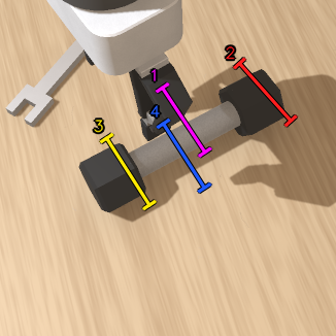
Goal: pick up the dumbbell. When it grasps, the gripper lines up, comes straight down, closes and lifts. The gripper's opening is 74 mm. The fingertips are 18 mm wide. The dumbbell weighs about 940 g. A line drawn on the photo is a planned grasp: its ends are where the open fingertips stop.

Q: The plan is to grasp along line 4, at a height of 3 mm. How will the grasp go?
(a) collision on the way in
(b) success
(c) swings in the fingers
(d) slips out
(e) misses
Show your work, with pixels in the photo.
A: Open fingertips: (163, 123) and (204, 187)
Way in: clear.
The fingers overlap it by 33 mm from their tips.
Width at the pads: 23 mm
Once gripped, the pads press on it head-on.
Weight: about 940 g
Center of mass: (183, 139), 3 mm horizontally from the middle of where it's gripped
The pads can hold that.
Answer: b
